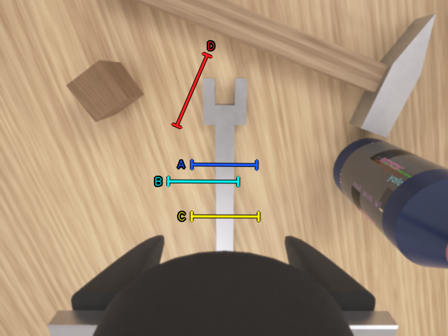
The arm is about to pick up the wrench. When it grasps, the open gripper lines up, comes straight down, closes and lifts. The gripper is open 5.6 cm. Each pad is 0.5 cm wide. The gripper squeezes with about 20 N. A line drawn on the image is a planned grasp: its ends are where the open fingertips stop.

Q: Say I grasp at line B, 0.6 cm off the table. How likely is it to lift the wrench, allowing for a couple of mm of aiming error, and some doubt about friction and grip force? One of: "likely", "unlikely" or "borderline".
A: likely
